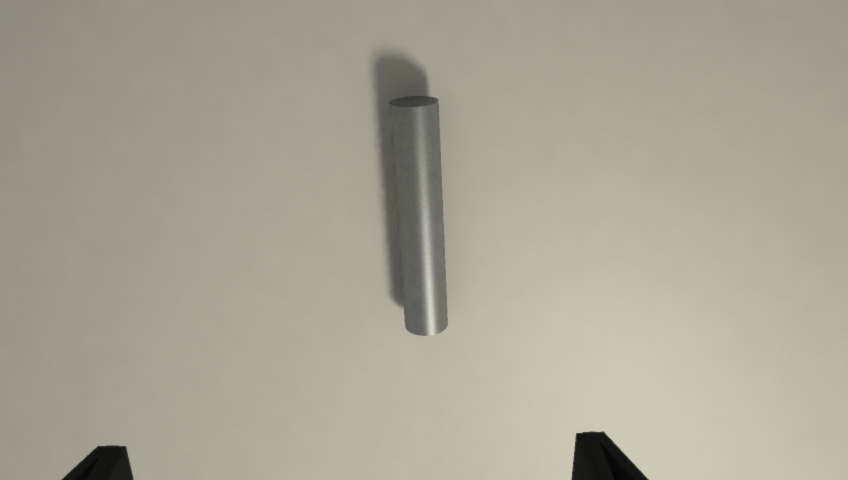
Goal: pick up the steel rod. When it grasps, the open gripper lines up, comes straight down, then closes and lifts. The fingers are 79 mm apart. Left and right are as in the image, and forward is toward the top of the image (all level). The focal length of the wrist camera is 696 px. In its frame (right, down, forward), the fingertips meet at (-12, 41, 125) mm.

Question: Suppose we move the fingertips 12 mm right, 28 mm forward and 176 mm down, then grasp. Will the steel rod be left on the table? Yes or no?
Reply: No

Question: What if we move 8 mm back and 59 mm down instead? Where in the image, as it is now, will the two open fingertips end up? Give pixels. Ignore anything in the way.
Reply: (217, 338) and (519, 330)

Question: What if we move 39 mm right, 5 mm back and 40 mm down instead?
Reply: (364, 365) and (695, 356)

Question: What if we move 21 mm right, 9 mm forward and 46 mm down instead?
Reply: (284, 303) and (619, 295)
